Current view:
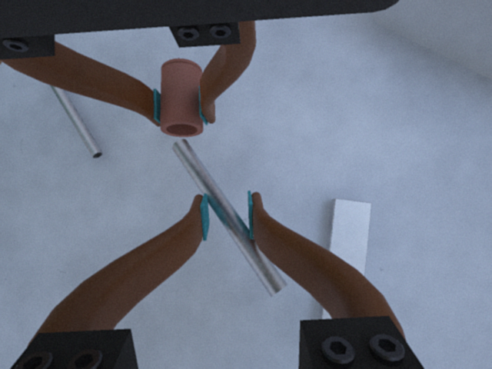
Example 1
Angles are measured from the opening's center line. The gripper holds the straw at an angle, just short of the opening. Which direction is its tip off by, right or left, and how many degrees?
Left, 29 degrees

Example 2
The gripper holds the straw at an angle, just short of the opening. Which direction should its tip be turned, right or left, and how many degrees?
Right, 29 degrees

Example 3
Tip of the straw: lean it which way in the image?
Right

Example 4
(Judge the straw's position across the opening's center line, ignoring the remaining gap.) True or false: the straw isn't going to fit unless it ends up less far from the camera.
False

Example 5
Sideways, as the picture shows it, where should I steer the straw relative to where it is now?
Further right

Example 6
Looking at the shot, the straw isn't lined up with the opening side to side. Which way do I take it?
Right

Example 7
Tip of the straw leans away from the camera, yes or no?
Yes
